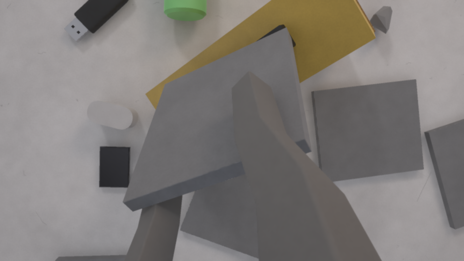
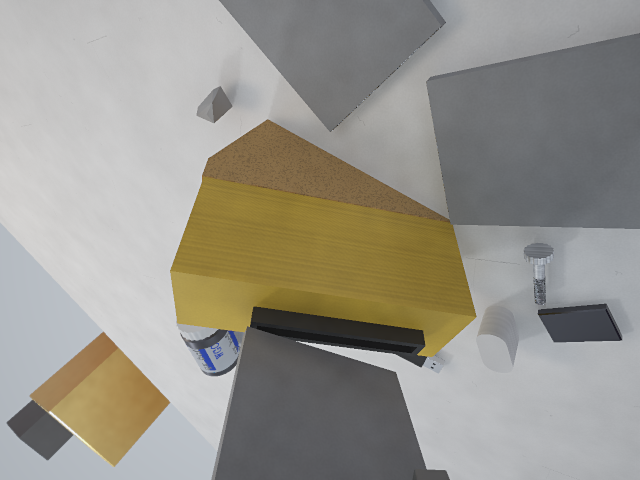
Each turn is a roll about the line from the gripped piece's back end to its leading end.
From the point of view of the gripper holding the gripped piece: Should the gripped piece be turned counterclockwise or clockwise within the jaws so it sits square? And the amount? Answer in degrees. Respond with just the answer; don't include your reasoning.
counterclockwise, 21°
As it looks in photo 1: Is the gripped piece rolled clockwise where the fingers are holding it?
yes
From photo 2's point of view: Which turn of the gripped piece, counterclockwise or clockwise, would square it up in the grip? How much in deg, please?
counterclockwise, 21°
